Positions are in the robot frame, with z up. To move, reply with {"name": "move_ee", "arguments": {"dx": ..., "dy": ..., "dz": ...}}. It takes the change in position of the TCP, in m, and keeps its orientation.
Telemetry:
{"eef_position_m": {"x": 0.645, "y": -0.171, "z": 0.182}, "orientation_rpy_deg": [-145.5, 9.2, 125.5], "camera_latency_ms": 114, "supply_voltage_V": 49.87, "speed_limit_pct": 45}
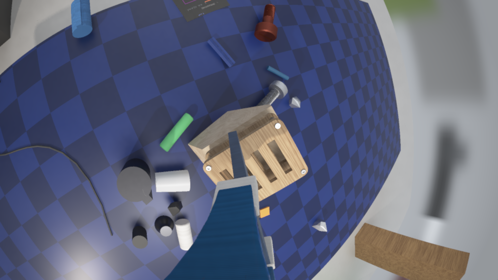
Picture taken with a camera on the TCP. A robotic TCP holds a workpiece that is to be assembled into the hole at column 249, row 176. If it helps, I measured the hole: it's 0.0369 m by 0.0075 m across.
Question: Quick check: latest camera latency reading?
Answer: 114 ms
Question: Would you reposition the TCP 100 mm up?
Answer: {"name": "move_ee", "arguments": {"dx": 0.000, "dy": 0.000, "dz": 0.100}}
